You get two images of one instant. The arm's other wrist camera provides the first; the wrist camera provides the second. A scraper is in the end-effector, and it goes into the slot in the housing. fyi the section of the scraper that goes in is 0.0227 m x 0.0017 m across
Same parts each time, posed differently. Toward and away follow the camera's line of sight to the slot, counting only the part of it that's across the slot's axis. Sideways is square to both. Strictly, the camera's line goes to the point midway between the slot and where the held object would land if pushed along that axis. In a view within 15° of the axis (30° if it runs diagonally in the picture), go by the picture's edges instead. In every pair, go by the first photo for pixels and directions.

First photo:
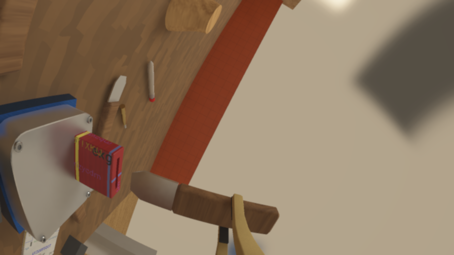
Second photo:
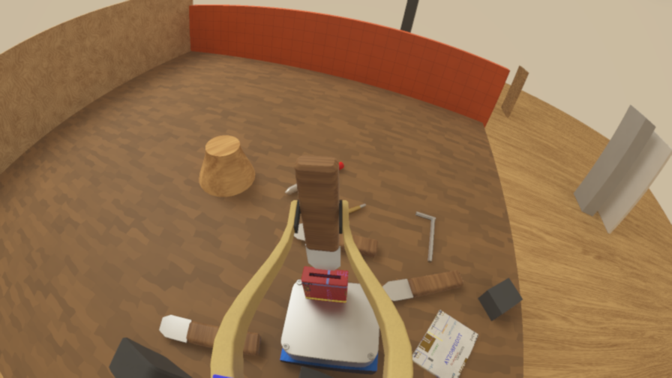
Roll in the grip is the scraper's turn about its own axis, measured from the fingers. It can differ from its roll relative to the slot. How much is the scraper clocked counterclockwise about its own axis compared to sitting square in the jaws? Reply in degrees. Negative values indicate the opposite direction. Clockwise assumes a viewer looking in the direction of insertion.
-6.0
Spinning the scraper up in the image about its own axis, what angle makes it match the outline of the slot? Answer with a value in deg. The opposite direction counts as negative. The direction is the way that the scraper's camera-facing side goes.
0.0
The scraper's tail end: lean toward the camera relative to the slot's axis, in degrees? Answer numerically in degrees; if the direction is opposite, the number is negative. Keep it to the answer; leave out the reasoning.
0.0
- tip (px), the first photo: [131, 181]
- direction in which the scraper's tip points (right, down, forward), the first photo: [-0.95, -0.31, -0.10]

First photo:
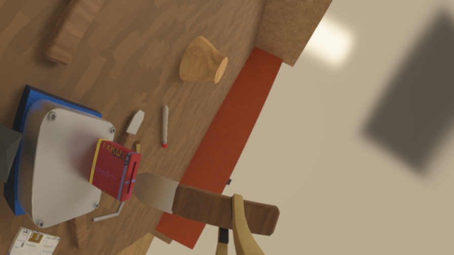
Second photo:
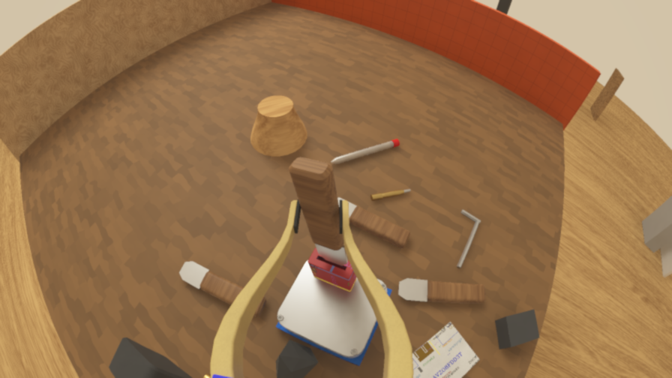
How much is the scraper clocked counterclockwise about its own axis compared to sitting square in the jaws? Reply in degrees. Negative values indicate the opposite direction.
-24.3
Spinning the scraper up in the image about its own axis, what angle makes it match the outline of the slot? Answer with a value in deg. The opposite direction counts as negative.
0.6
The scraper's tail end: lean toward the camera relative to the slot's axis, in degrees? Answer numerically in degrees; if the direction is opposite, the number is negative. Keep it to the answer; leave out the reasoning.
-0.8
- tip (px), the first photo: [134, 183]
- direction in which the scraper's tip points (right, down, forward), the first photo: [-0.97, -0.25, 0.01]

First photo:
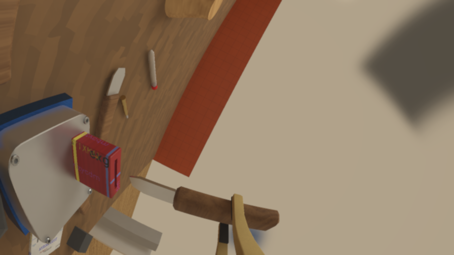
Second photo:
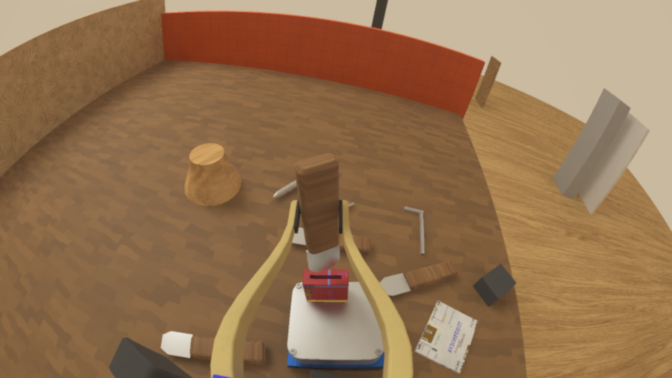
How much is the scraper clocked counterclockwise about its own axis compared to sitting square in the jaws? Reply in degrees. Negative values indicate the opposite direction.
25.1
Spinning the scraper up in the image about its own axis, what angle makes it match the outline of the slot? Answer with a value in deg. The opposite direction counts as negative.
25.1
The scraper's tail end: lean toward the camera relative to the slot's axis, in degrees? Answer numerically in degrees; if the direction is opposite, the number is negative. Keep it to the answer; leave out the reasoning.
0.0
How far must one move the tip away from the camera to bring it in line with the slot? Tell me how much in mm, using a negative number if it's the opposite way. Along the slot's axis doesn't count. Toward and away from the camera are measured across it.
0
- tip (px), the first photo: [131, 181]
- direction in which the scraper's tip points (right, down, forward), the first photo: [-0.95, -0.31, -0.10]
